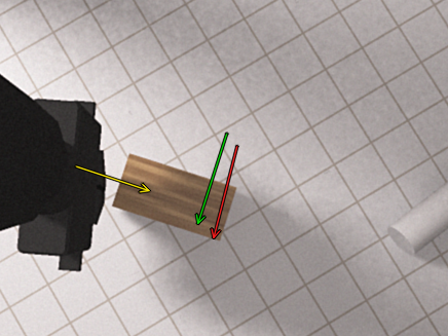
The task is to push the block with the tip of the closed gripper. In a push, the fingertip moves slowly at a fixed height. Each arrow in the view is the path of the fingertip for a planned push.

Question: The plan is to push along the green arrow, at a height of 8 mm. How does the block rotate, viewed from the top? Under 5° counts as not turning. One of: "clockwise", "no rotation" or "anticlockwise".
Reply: clockwise
